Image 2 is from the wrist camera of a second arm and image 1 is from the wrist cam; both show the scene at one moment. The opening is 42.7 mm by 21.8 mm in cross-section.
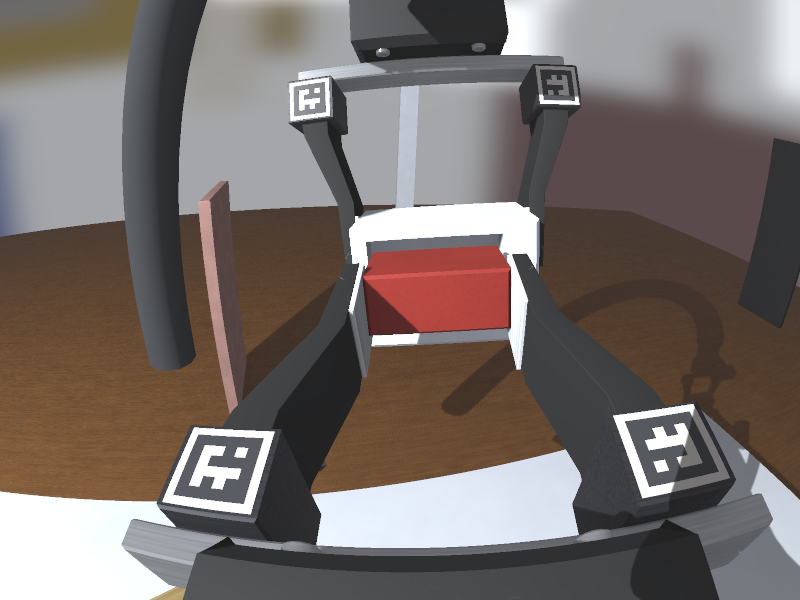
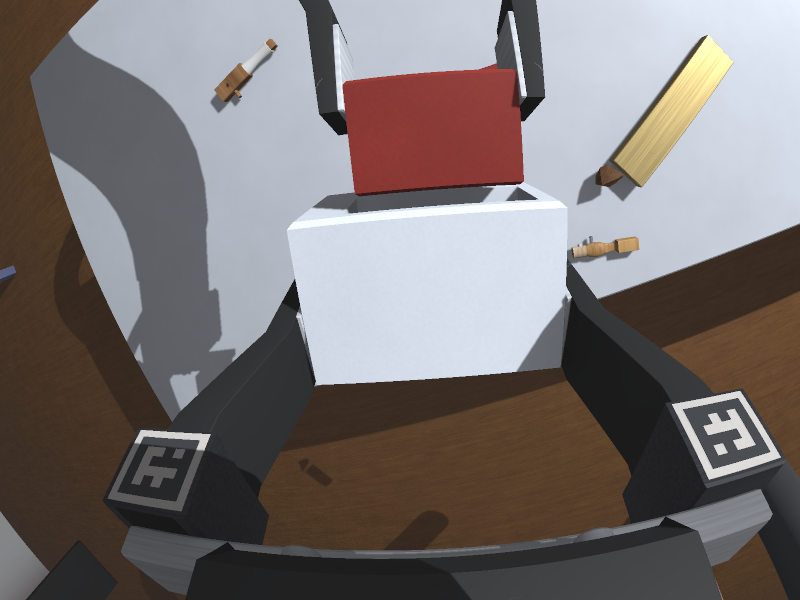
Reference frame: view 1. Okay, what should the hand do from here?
It's lined up and straight, so slide it straight in.
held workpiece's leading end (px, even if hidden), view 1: [436, 273]
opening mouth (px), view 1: [436, 271]
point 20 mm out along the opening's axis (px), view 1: [437, 292]
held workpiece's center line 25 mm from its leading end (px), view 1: [438, 302]
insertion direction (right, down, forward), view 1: [0.06, -0.35, 0.94]
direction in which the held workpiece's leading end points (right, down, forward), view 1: [0.06, -0.35, 0.94]
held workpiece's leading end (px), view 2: [438, 185]
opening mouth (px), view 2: [439, 197]
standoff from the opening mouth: 3.0 mm
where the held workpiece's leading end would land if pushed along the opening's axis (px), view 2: [439, 197]
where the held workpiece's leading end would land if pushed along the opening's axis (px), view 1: [436, 271]
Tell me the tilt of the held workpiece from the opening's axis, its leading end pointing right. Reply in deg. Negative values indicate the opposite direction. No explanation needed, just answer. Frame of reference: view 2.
0.0
